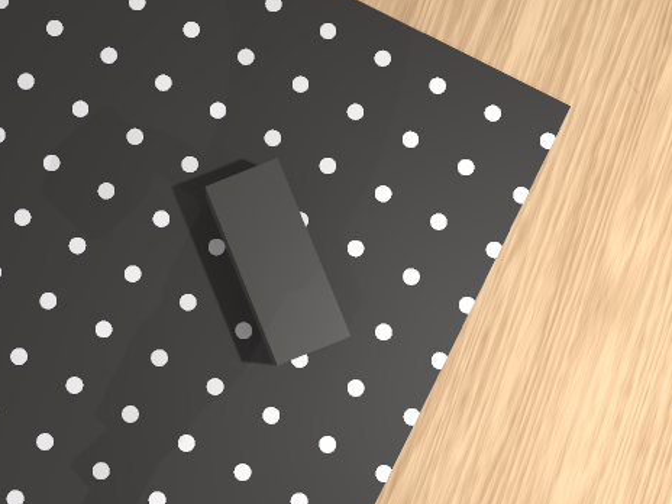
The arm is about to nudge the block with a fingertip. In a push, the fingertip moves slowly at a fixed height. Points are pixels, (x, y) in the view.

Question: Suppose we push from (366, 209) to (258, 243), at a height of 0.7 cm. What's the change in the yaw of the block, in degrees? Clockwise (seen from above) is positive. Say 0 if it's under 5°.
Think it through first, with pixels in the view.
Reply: In the view, it goes mostly left.
The center of mass is at (275, 264).
The push's line passes above the center of mass.
Pushing left, above the center of mass, turns it counterclockwise.
Answer: -29
